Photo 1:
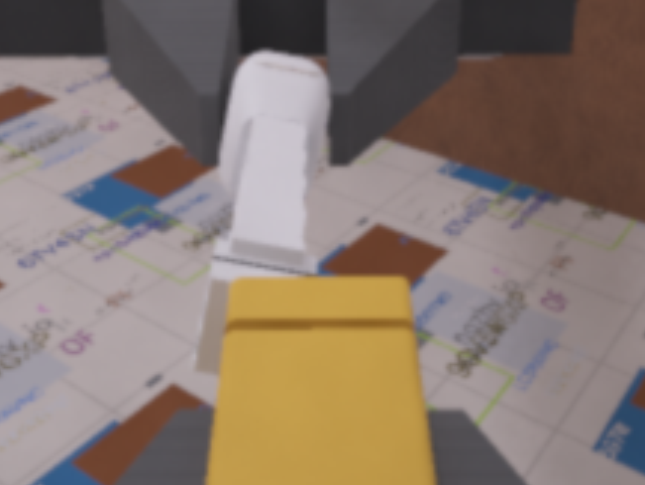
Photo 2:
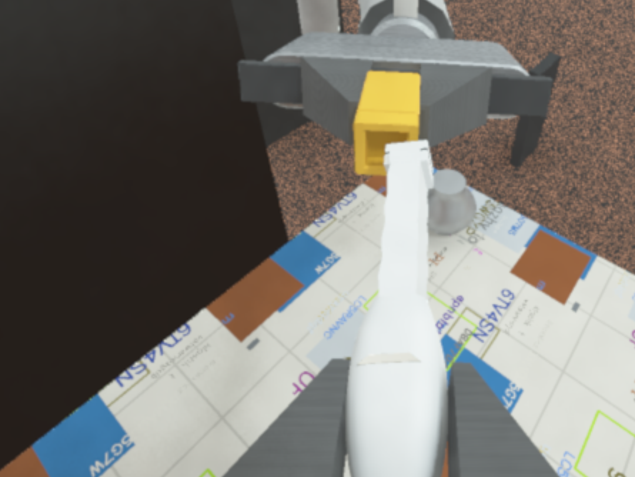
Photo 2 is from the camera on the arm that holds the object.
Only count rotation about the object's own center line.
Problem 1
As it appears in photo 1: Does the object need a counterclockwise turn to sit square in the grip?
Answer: yes
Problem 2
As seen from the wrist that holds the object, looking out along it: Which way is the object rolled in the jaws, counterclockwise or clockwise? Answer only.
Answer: counterclockwise
